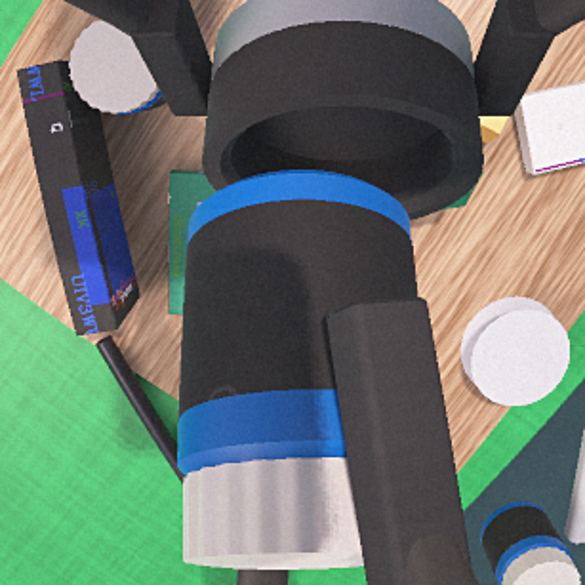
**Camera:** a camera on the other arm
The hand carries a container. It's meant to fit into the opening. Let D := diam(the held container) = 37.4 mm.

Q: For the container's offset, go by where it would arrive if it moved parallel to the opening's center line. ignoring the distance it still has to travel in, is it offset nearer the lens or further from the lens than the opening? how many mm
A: nearer the lens, 9.4 mm

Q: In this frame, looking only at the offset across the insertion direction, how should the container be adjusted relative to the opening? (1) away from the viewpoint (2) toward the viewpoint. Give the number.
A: 1

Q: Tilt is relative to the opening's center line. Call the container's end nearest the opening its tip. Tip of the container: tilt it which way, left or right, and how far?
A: 3° to the right

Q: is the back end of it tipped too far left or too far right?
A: right

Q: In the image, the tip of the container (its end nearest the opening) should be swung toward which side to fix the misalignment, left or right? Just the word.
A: right

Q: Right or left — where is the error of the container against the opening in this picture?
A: Left

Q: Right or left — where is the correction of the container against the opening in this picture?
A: Right

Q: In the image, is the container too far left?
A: Yes

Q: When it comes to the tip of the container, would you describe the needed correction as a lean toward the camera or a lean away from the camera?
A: Toward

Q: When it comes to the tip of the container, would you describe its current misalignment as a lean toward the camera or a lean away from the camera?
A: Away
